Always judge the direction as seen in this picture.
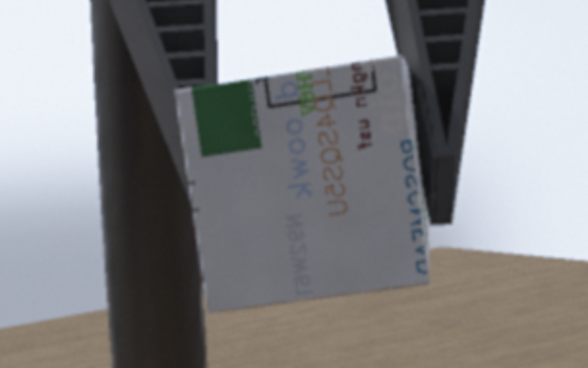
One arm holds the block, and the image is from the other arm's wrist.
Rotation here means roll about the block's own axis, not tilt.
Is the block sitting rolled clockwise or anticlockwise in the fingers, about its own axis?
anticlockwise
